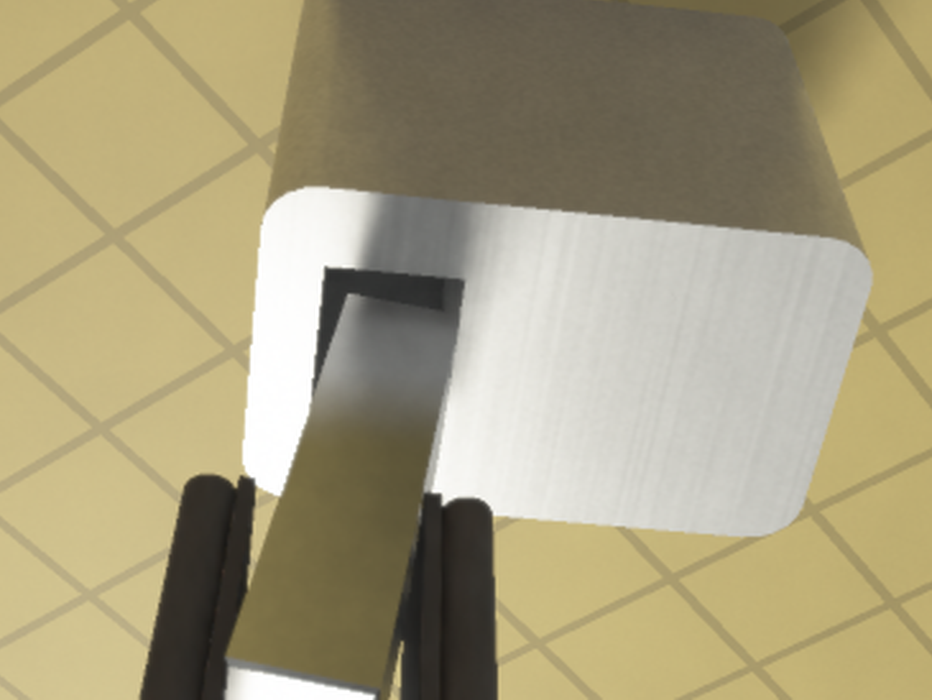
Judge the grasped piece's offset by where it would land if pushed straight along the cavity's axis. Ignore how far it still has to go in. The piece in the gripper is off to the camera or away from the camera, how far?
Away from the camera, 1.4 mm.
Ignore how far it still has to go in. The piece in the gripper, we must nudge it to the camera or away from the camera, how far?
To the camera, 1.4 mm.
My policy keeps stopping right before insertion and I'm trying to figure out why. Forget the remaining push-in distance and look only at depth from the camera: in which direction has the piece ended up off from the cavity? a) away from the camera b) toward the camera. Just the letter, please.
a
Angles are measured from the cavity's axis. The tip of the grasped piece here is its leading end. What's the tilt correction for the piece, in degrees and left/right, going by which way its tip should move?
8° left
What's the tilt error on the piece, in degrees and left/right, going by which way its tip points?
8° right
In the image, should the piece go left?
Yes
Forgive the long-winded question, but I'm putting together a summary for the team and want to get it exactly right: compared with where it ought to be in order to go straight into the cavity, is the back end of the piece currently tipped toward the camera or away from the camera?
Toward
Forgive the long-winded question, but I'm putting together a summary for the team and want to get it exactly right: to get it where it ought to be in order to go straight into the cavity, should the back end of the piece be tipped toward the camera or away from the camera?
Away
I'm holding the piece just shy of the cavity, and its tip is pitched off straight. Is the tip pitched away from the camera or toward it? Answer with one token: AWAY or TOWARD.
AWAY
